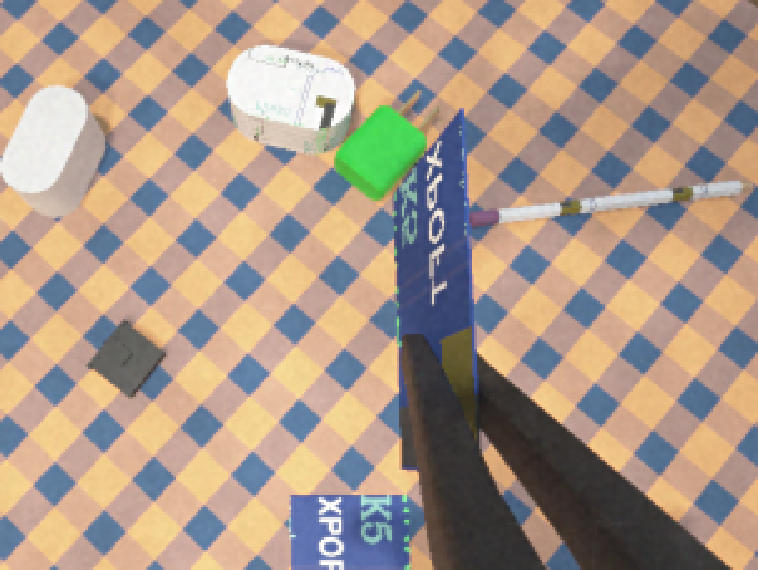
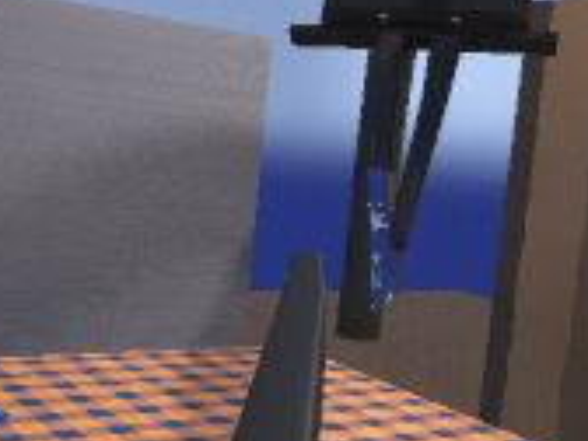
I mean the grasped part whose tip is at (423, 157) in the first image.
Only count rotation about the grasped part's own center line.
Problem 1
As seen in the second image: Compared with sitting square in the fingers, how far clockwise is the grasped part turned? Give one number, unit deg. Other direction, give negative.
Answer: -7
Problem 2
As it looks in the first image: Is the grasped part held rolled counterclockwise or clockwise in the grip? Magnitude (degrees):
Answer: Clockwise, 7°
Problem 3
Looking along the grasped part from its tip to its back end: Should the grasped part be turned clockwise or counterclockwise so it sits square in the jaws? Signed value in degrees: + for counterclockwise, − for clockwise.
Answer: -7
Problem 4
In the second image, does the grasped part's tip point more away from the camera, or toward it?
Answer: Toward
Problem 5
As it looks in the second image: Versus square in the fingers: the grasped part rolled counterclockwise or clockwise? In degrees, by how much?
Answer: Counterclockwise, 7°
